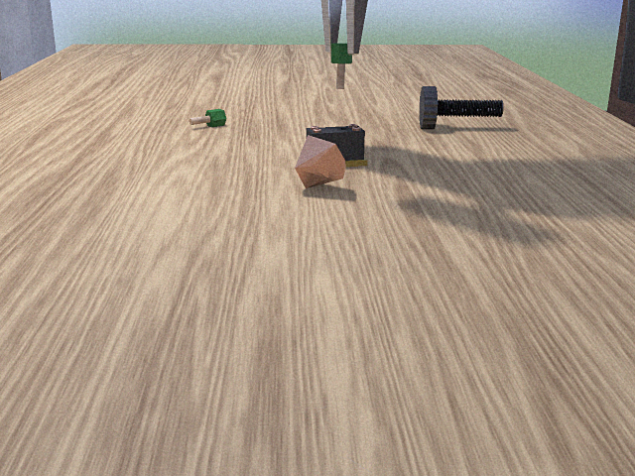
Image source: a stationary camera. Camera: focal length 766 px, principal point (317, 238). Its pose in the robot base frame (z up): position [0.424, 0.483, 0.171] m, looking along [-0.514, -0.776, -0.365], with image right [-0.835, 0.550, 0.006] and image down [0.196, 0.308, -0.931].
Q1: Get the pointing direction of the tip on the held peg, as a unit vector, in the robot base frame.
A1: [0.08, 0.07, -0.99]
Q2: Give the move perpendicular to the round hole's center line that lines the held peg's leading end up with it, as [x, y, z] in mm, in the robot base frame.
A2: [-2.5, 2.4, 0.0]
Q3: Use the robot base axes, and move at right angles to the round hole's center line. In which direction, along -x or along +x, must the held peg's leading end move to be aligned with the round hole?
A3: -x
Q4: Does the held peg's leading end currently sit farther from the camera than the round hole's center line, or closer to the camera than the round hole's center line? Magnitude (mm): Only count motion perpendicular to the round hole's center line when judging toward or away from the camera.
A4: Unclear from this view: probably between 7.0 mm closer and 7.0 mm farther. A closer look or another angle would help.
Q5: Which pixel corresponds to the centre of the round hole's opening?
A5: (343, 128)
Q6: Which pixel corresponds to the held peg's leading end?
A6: (340, 89)
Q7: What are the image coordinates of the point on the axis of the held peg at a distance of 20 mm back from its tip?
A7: (341, 61)
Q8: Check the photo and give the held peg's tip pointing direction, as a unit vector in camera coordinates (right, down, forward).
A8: [-0.04, 0.96, 0.27]
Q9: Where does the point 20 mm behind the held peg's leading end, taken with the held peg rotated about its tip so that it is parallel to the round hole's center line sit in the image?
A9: (340, 61)
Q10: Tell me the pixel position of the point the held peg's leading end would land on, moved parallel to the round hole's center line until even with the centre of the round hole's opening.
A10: (339, 128)
